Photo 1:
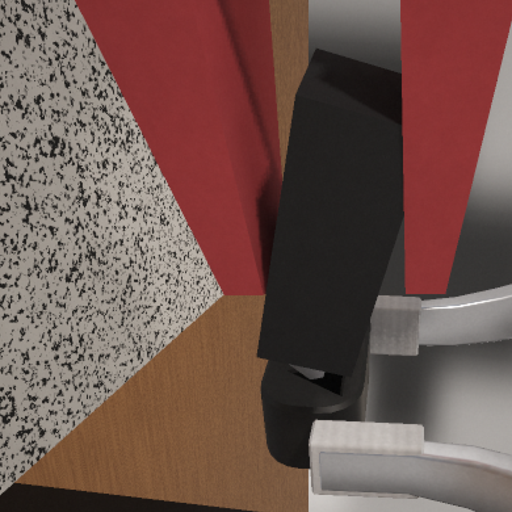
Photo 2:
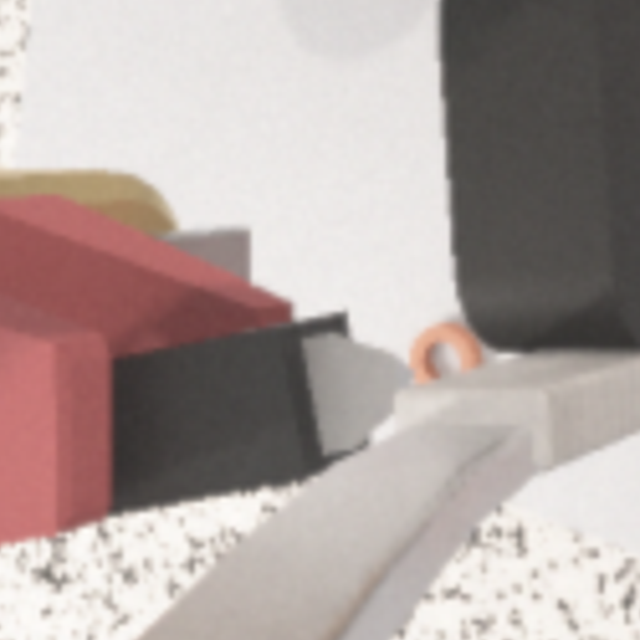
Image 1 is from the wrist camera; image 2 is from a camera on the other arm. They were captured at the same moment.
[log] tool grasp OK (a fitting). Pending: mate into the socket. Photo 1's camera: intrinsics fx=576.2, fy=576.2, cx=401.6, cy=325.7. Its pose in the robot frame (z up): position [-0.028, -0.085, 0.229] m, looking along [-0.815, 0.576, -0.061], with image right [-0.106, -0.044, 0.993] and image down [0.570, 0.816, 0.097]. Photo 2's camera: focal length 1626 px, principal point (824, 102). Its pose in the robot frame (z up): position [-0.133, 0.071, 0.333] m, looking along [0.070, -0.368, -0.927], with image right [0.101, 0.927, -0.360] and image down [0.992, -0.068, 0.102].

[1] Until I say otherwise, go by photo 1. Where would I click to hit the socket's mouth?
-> (326, 372)

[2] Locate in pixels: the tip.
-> (304, 366)

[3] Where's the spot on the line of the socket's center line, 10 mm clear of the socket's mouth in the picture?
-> (324, 331)

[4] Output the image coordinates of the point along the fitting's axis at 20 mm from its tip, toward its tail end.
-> (325, 275)

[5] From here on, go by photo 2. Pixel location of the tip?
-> (404, 376)

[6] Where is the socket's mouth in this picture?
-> (494, 236)

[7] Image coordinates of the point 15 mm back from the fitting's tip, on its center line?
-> (258, 405)

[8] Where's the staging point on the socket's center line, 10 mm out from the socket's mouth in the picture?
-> (402, 240)

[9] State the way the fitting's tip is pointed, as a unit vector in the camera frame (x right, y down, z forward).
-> [0.97, -0.21, -0.14]

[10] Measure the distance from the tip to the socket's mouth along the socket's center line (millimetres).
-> 12.0

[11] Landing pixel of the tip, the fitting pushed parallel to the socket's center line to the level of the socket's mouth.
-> (514, 375)

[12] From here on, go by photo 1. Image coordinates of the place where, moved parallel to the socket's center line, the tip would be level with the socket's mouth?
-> (307, 419)

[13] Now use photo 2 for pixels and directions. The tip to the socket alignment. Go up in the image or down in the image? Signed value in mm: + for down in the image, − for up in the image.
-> -12.6

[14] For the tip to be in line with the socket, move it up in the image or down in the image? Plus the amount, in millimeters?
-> 12.6 mm up

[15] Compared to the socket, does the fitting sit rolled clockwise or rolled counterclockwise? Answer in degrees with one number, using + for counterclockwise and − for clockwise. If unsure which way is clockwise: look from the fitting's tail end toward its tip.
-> 0

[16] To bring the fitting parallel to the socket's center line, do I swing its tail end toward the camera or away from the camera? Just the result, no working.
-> Away

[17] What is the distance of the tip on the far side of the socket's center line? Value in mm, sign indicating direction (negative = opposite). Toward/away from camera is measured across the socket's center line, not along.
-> +3.2

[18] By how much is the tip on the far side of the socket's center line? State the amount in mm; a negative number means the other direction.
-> +3.2

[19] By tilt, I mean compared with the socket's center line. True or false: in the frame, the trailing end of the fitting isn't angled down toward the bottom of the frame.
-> False
